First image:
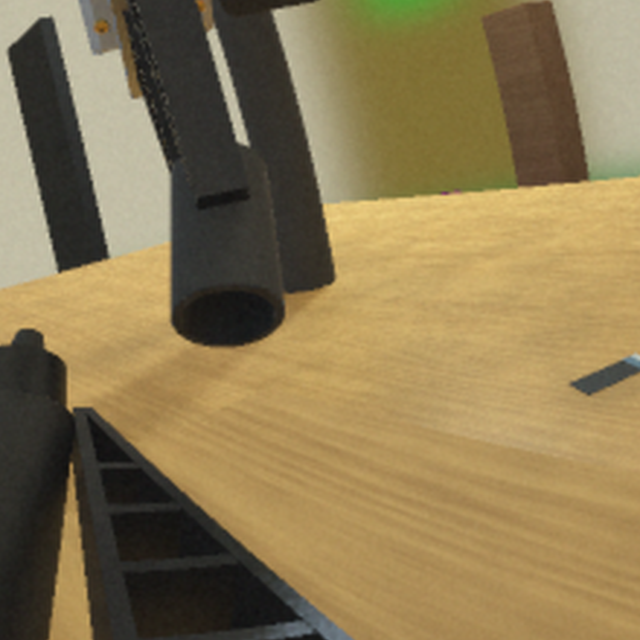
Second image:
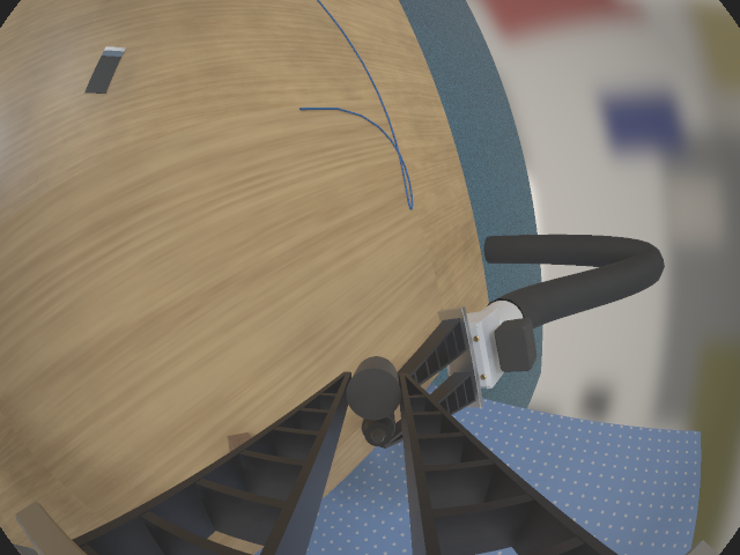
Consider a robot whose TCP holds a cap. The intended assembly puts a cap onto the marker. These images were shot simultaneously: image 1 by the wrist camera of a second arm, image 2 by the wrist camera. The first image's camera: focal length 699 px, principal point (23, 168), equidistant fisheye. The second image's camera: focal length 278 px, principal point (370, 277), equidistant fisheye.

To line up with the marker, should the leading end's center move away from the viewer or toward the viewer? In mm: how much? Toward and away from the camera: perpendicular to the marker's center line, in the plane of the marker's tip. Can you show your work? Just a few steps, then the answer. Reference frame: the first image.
The first image: leading end at (228, 318), marker at (29, 335)
The second image: leading end at (376, 376), marker at (377, 439)
Let g be the gap along the axis, d the offset away from the first image's camera, and s the offset to the right in the first image
s ≈ 33.8 mm
In the first image it looks 7.1 mm out along the axis: 0.85 g - 0.51 d + 0.08 s = 7.1
In the second image it looks -2.5 mm across the axis (right is positive): -0.98 d - 0.22 s = -2.5
Solving: g = 2.1 mm, d = -5.0 mm
So: 5.0 mm away
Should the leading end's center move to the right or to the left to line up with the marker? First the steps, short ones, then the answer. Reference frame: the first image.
Leading end at (228, 318), marker at (29, 335)
Gap along the axis ≈ 2.0 mm
Pushed straight on, it lands at (228, 329)
Its miss has a component of 199.4 px to the right
Scale that way ≈ 5.9 px/mm
Offset = 199.4 / 5.9 = 33.8 mm
So: left
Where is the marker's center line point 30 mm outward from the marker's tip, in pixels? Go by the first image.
(49, 208)
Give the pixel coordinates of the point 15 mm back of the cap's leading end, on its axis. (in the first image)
(224, 249)
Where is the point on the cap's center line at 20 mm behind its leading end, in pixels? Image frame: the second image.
(374, 386)
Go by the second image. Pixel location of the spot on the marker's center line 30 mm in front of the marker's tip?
(375, 468)
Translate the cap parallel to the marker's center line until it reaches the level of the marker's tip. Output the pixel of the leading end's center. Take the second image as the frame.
(376, 375)
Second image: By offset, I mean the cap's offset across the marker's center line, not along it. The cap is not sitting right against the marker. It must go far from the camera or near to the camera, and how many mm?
Far from the camera, by 33.9 mm.
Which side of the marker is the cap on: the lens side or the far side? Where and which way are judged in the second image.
the lens side
